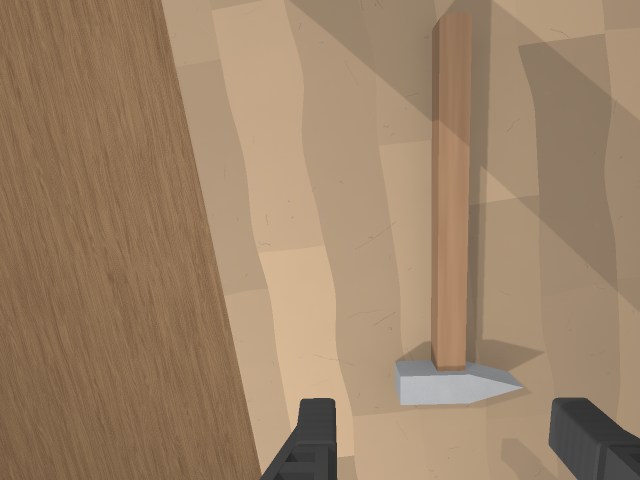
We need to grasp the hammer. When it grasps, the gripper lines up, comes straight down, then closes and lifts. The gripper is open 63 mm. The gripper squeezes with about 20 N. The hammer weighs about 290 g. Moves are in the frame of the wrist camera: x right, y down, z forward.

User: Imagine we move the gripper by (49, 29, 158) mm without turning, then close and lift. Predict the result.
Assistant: It's held firmly, and lifts cleanly.
